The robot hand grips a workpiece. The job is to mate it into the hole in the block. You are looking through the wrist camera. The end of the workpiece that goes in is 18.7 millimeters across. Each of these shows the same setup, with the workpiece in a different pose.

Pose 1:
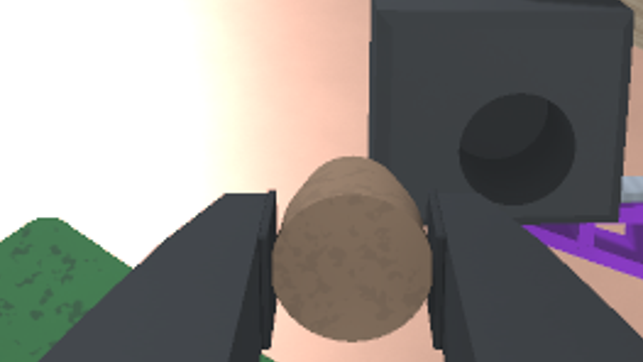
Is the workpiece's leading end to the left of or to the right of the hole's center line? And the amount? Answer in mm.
26.2 mm left
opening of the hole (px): [517, 150]
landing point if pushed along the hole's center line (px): [348, 156]

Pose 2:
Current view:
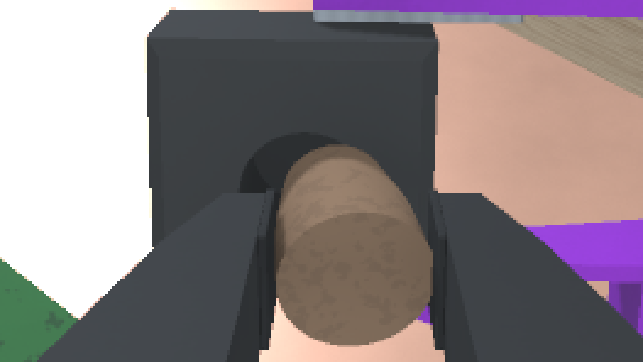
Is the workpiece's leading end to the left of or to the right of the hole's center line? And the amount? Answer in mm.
4.1 mm right
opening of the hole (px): [305, 196]
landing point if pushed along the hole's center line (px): [334, 184]

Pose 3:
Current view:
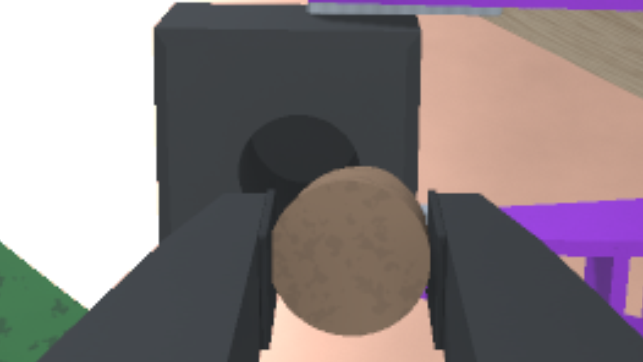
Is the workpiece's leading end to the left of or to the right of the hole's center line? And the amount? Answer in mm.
10.0 mm right
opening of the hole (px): [299, 173]
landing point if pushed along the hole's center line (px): [363, 178]
